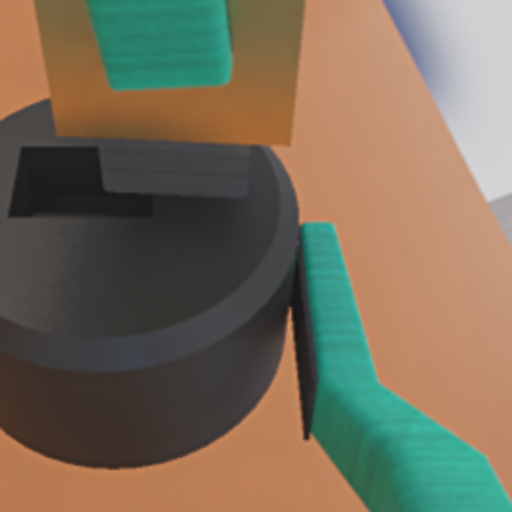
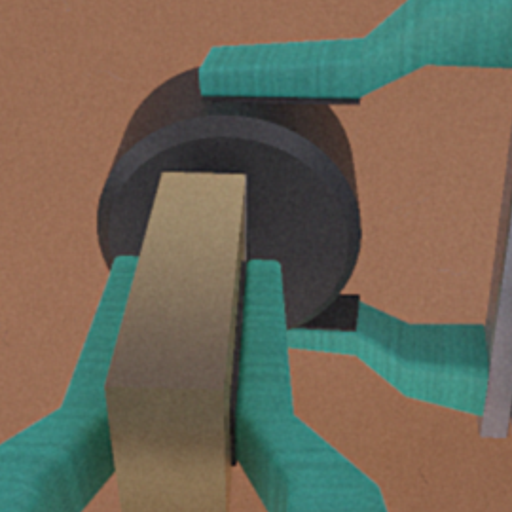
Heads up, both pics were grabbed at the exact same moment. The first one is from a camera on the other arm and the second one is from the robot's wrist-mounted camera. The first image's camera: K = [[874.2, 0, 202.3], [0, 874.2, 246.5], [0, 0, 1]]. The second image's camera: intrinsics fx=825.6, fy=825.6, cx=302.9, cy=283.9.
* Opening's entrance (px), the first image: [84, 181]
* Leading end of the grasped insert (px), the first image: [179, 161]
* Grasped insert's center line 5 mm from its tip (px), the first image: [178, 128]
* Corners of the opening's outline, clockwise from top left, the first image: [21, 146], [155, 146], [152, 218], [7, 218]
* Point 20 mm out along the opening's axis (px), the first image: [63, 40]
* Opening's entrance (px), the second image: [215, 262]
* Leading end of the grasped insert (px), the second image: [211, 215]
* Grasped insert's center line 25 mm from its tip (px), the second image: [195, 314]
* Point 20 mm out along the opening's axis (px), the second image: [204, 338]
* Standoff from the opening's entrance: 3.8 mm
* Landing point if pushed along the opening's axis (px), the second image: [213, 203]
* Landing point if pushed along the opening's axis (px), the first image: [180, 185]
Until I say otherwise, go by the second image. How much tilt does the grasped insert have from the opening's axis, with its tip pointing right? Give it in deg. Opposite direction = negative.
0
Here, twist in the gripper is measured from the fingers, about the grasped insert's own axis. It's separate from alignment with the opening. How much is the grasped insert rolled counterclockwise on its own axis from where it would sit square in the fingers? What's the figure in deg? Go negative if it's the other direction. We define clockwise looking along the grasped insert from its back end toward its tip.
0
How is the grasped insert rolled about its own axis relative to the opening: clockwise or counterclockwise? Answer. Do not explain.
Clockwise
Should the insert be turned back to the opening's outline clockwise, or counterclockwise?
counterclockwise
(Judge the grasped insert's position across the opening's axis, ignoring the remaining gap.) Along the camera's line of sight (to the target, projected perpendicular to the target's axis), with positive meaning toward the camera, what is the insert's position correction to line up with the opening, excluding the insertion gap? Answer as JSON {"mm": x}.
{"mm": -11.2}
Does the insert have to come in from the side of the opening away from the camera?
No
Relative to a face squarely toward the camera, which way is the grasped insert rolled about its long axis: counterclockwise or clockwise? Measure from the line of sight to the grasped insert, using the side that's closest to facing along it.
Counterclockwise
